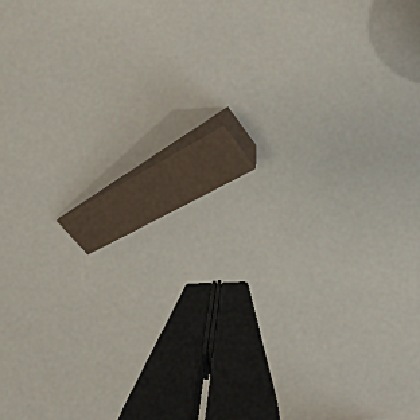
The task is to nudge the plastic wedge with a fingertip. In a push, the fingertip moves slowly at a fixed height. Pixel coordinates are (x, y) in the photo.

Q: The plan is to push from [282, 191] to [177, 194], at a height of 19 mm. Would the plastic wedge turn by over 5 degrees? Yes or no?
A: No
